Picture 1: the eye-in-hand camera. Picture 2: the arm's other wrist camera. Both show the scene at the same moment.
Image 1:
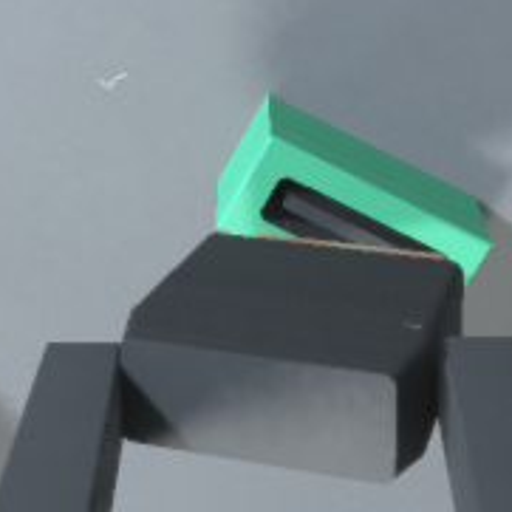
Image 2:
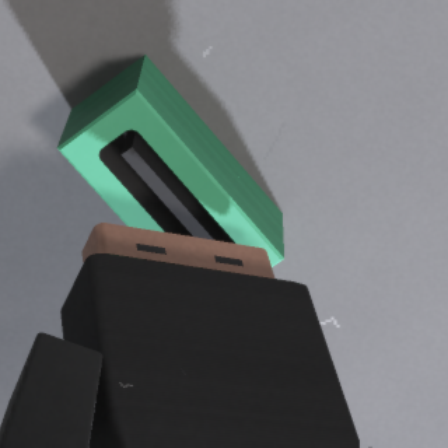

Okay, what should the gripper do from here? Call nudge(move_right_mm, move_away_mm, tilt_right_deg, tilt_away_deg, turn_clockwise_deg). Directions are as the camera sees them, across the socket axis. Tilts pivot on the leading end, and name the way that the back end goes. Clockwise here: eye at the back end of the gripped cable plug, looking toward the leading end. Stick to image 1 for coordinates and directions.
nudge(1.6, 1.3, 17, 13, 29)
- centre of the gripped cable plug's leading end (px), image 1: (347,269)
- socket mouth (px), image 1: (355,237)
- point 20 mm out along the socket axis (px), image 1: (371,331)
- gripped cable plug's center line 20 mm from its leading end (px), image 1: (300,338)
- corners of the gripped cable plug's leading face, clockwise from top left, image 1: (249,231), (450,254), (449,309), (249,283)
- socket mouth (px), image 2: (171,205)
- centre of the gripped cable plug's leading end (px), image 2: (176,251)
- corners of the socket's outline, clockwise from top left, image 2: (94,153), (132,125), (247,255), (209,281)
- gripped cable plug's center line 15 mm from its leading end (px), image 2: (197,346)
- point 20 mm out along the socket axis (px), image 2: (159,288)
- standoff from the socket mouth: 9 mm
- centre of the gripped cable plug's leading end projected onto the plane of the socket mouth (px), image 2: (180,216)
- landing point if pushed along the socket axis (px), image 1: (341,230)

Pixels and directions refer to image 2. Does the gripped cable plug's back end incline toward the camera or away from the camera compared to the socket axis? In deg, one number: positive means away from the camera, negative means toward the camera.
14.6

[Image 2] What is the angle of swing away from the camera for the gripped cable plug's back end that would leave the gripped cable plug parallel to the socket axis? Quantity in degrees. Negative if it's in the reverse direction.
-14.6
